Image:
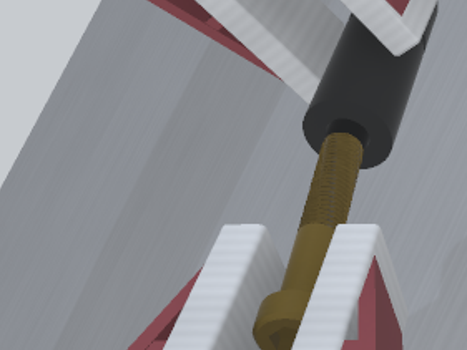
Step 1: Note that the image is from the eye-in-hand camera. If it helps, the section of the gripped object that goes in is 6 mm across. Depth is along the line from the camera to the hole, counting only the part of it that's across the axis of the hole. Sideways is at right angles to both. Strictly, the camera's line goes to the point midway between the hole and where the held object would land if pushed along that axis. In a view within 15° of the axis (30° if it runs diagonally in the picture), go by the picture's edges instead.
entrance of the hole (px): (347, 135)
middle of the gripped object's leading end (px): (343, 147)
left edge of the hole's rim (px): (326, 127)
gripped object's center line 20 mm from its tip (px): (320, 235)
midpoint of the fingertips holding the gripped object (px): (320, 270)
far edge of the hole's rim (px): (342, 150)
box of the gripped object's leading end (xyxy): [323, 131, 363, 162]
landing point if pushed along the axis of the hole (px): (347, 136)
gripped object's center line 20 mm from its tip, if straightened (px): (307, 239)

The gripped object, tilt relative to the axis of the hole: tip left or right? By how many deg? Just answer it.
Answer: left, 4°

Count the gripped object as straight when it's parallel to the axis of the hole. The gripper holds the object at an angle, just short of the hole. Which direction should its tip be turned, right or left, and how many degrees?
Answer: Right, 4 degrees

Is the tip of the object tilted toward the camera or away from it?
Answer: away
